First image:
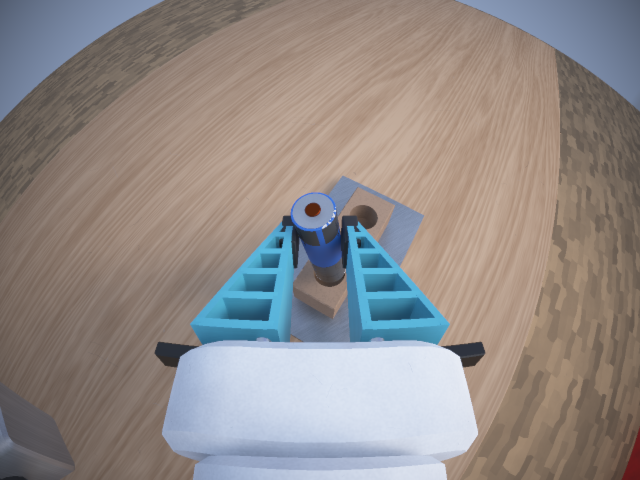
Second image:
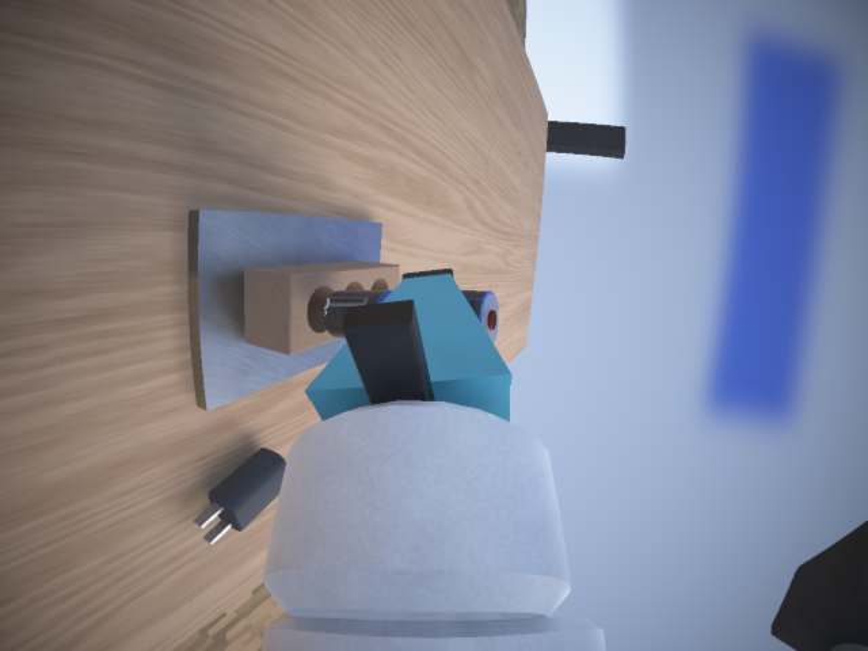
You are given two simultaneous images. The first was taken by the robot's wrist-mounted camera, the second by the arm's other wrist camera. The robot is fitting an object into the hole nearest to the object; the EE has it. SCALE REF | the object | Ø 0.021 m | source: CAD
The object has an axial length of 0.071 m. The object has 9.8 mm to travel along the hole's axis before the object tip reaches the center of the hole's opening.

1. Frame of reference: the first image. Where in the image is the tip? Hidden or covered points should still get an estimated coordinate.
(330, 267)

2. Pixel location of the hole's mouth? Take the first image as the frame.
(329, 271)

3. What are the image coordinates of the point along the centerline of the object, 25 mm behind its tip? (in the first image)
(325, 252)

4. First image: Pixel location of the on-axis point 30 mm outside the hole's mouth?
(330, 253)

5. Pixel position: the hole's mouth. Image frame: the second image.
(322, 309)

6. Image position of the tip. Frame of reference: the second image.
(338, 314)

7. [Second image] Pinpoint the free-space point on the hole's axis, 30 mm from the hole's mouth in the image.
(378, 319)

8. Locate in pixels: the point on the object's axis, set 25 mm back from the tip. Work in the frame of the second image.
(385, 315)

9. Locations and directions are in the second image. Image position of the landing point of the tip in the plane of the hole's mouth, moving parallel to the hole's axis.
(321, 311)

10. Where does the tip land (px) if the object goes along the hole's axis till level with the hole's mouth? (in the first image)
(329, 273)

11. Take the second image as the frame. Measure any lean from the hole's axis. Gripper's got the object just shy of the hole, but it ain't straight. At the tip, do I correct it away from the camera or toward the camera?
Toward

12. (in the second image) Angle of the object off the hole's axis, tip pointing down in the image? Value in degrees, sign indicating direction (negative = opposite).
6

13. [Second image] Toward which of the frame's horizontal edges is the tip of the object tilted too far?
Toward the bottom edge

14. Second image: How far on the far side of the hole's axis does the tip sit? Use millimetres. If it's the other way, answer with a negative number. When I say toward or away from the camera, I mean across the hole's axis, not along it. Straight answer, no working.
0

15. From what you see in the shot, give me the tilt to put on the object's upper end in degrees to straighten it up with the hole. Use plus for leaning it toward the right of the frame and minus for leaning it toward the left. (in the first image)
8°

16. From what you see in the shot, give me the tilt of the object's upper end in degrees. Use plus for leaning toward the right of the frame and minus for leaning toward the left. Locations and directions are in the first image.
-8°
